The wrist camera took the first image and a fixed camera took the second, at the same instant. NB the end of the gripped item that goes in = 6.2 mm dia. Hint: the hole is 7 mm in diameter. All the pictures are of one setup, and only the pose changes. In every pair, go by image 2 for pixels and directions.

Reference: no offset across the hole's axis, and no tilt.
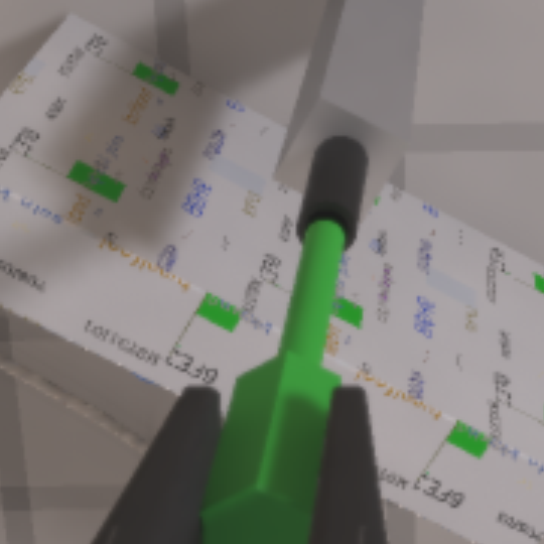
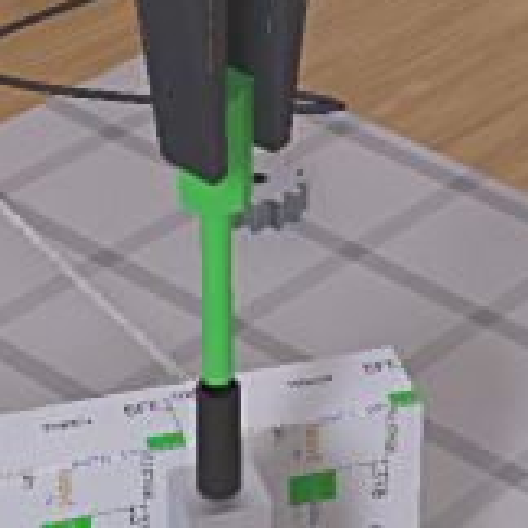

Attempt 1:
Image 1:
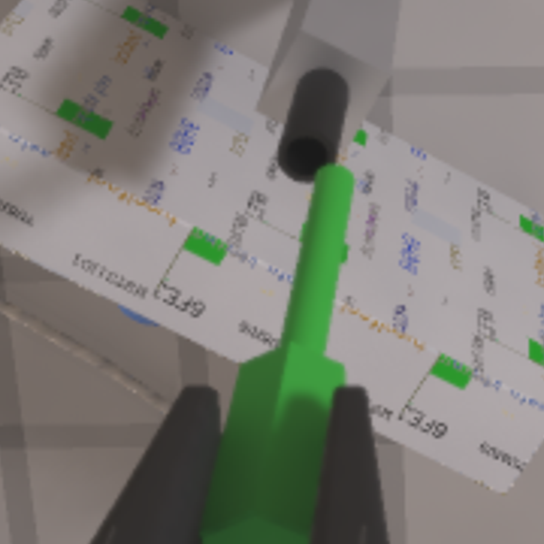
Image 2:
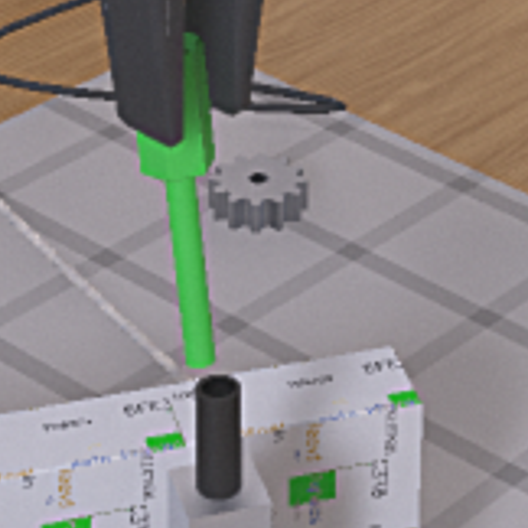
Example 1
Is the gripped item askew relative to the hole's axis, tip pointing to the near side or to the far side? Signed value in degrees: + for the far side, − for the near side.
-8
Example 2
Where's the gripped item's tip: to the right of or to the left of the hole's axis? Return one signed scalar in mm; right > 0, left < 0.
-3
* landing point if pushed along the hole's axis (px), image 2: (201, 401)

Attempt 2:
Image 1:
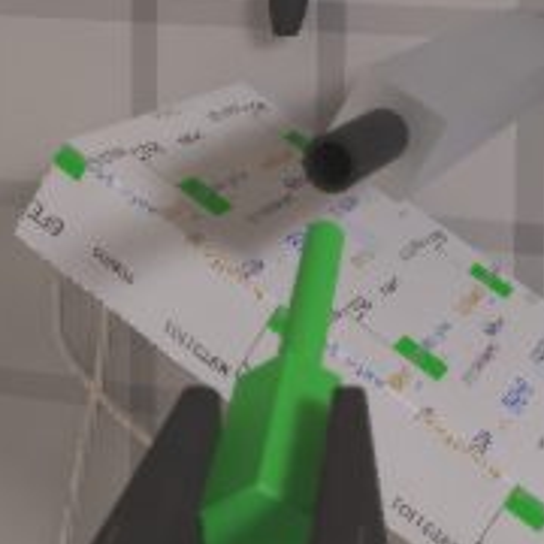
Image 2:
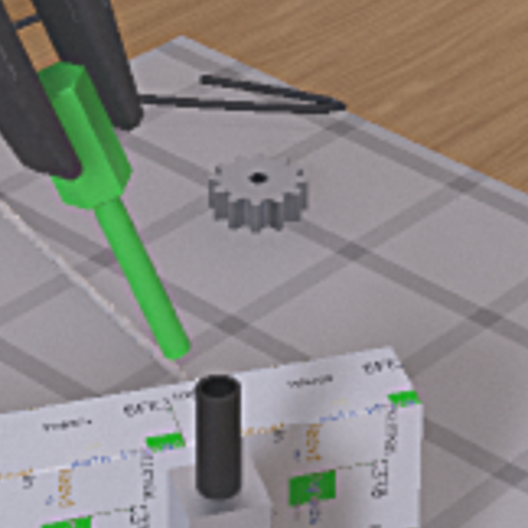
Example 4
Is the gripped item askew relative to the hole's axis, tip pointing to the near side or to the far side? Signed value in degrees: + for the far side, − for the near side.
1
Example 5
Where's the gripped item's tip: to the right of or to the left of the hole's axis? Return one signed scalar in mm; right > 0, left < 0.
-8
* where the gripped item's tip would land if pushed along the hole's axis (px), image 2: (177, 369)

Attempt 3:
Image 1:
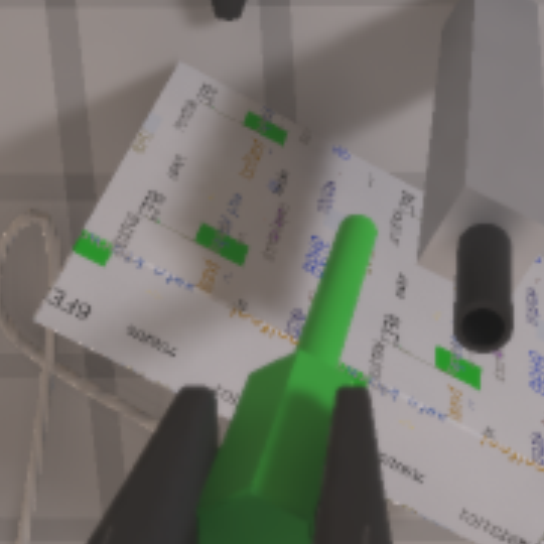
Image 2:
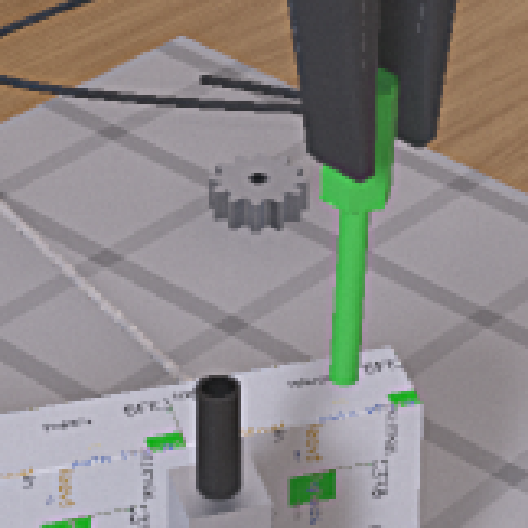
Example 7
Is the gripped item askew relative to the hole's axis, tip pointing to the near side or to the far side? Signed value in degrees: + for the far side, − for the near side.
-3
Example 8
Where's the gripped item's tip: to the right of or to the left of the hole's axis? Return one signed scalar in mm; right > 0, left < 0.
26
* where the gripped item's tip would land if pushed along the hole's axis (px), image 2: (343, 380)
